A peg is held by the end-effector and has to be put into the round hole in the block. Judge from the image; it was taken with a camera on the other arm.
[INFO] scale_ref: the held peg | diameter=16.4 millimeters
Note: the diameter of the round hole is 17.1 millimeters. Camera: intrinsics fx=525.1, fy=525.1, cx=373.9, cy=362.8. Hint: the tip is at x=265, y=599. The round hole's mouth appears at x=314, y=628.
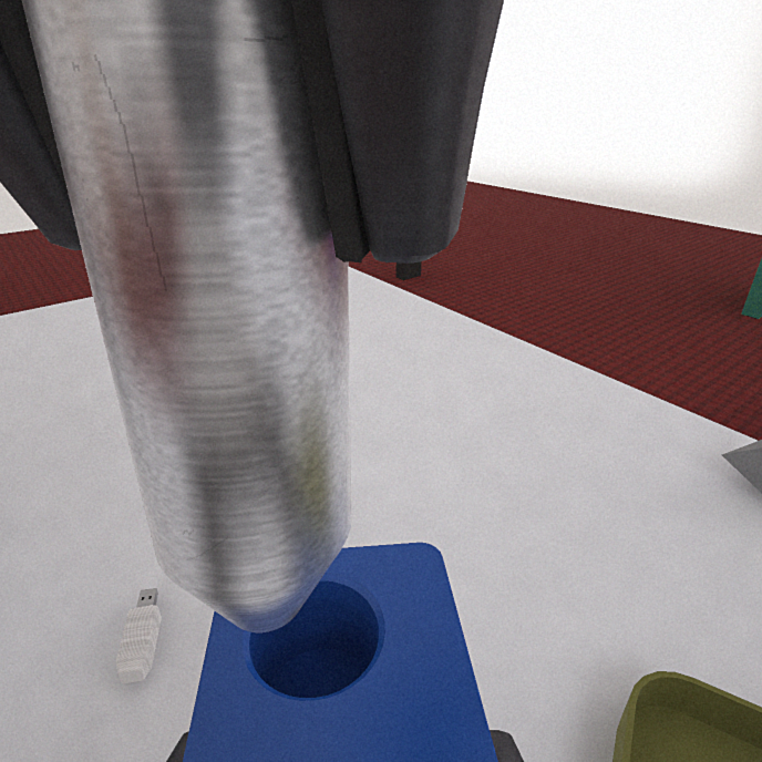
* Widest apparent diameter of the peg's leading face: 78 px
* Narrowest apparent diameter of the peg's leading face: 60 px
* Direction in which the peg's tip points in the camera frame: [-0.01, 0.90, 0.44]
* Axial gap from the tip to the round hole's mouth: 21 mm
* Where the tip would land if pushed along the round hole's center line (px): x=283, y=728
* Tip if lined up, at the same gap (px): x=304, y=508
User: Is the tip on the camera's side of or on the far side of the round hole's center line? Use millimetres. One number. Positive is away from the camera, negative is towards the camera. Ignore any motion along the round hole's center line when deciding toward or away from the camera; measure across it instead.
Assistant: -12
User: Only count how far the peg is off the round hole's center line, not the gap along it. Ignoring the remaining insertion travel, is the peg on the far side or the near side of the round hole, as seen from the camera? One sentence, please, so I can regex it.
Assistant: It is on the near side.
